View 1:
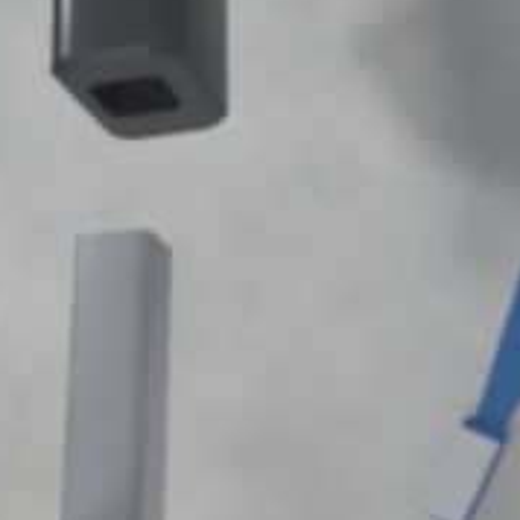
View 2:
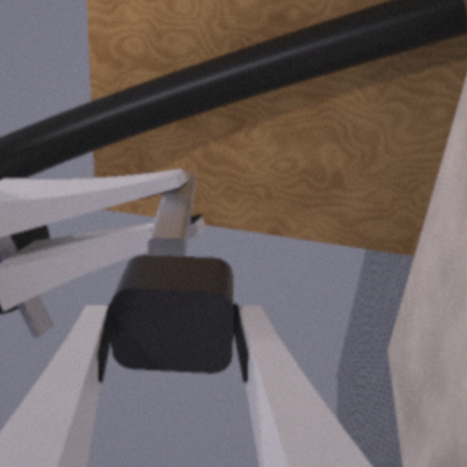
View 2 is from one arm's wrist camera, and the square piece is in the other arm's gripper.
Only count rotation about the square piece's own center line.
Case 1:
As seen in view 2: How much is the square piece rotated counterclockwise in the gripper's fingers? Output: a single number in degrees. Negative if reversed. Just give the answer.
-22.6
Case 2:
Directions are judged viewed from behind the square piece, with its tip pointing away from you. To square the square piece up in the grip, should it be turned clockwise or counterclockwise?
clockwise
